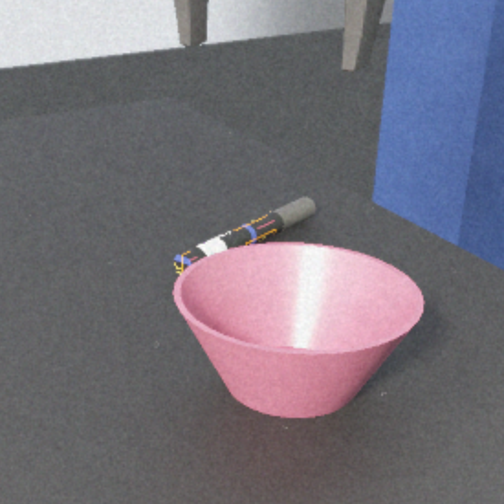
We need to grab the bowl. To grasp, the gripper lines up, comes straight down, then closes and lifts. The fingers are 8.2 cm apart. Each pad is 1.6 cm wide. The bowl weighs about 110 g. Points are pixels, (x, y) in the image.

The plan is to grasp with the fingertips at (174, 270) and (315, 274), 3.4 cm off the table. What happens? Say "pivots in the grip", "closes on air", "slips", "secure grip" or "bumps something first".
bumps something first
